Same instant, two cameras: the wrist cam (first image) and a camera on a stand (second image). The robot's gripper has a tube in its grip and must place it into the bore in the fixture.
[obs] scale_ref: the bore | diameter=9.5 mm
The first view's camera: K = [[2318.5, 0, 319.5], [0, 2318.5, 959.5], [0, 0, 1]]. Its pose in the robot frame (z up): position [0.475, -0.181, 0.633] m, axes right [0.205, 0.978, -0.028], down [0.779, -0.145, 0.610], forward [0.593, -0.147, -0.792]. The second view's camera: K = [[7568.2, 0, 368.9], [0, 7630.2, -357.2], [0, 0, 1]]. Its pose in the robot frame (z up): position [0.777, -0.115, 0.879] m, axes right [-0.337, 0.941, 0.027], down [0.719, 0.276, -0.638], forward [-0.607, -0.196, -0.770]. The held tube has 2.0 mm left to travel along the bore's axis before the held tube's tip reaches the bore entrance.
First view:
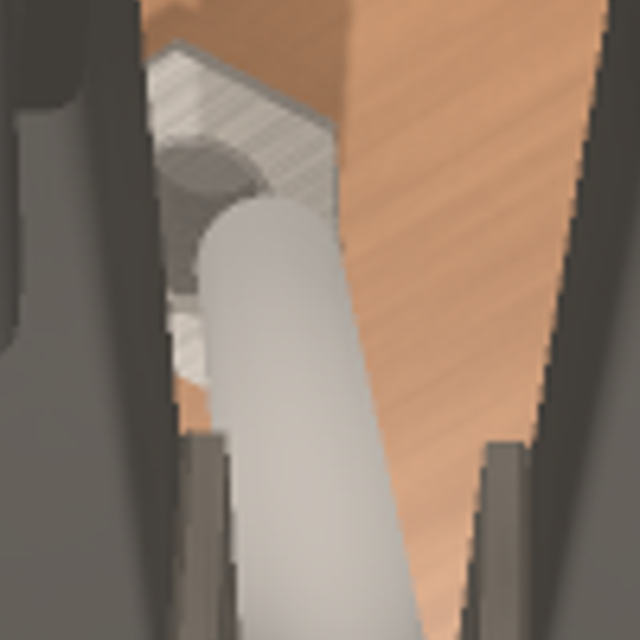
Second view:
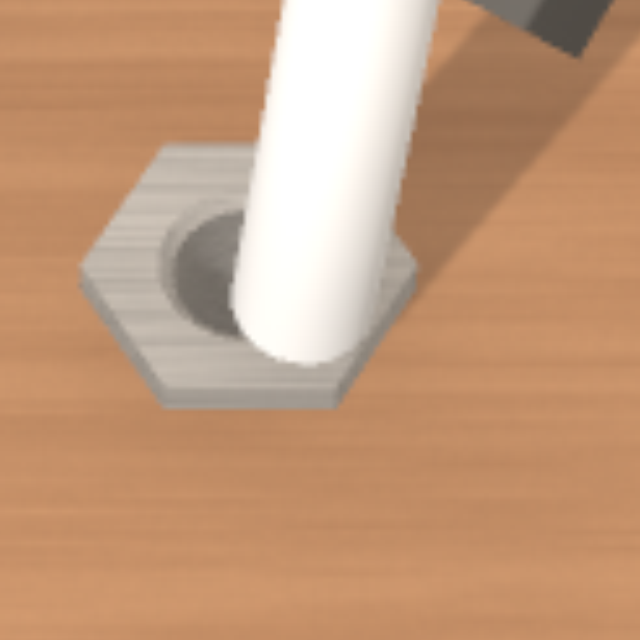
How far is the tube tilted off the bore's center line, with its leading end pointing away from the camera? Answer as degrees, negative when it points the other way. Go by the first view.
0
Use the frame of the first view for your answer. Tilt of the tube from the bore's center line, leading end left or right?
left
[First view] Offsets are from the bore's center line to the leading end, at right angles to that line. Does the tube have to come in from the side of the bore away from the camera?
Yes
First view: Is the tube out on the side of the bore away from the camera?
Yes
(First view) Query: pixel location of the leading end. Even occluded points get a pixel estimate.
x=269, y=266
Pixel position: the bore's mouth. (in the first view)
x=189, y=226
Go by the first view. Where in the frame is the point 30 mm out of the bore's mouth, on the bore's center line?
x=146, y=438
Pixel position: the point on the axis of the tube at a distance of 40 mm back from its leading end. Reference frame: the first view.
x=320, y=597
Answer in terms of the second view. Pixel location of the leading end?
x=302, y=300
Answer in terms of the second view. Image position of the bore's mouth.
x=249, y=264
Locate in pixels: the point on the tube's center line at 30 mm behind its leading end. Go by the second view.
x=354, y=37
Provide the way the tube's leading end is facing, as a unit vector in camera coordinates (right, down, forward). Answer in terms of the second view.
[-0.11, 0.58, 0.81]
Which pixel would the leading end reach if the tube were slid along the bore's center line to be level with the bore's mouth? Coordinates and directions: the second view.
x=302, y=319
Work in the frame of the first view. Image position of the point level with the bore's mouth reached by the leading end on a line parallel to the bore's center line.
x=270, y=254
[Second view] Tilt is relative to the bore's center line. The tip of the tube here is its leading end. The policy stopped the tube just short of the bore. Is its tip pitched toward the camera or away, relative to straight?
Its tip is pitched away from the camera.
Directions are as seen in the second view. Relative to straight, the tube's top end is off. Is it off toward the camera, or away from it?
toward
